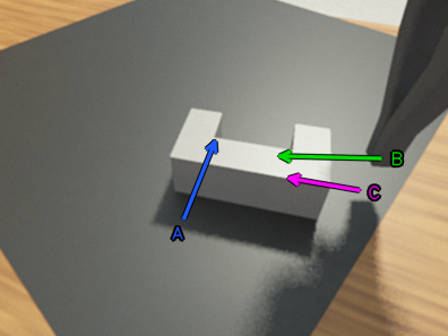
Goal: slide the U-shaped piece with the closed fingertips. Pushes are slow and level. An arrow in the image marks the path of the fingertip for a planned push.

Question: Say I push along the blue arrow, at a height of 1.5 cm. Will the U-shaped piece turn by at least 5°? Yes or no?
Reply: Yes

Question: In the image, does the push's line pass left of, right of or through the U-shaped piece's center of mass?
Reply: Left of it

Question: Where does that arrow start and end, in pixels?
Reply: From (184, 218) to (214, 142)
